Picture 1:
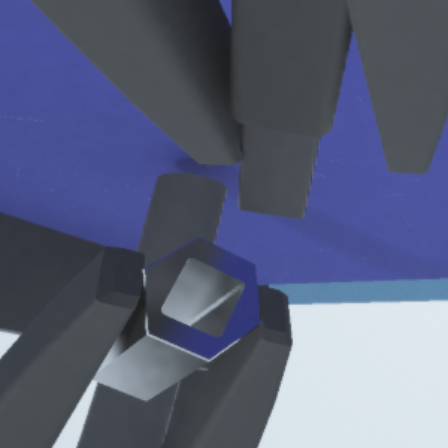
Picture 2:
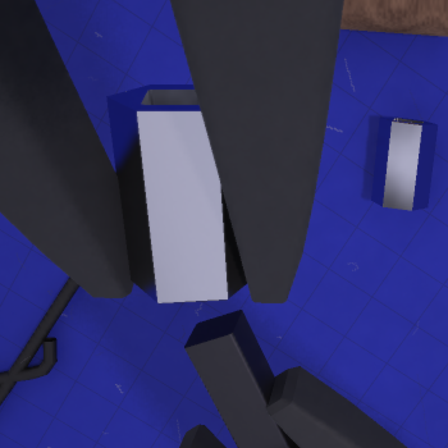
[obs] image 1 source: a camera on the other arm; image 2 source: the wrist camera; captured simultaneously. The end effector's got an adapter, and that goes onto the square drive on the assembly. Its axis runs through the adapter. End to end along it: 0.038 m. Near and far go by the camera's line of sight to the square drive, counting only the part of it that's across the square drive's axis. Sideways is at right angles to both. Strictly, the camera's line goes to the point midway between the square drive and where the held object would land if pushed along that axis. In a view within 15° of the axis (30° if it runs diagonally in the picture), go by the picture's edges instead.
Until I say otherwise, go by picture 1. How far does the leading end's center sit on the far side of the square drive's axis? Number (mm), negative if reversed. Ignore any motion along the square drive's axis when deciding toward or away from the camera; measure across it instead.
-15.7
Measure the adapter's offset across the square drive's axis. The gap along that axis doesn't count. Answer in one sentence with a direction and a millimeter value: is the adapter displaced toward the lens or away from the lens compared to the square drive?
It is displaced 15.7 mm toward the lens.
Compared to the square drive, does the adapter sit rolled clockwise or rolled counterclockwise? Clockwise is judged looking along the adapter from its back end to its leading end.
Counterclockwise
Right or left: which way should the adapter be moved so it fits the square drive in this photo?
right
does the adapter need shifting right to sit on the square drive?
yes
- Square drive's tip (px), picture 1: [277, 186]
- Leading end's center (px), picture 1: [204, 297]
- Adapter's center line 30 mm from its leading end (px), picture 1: [155, 334]
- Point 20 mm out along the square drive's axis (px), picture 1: [272, 226]
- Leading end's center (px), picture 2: [196, 277]
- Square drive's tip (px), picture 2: [213, 328]
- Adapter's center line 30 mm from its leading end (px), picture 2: [184, 138]
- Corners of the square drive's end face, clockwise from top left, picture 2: [196, 323], [243, 308], [232, 333], [183, 348]
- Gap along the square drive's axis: 20.1 mm
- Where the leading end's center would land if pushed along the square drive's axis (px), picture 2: [235, 354]
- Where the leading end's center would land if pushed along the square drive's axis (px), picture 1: [203, 260]
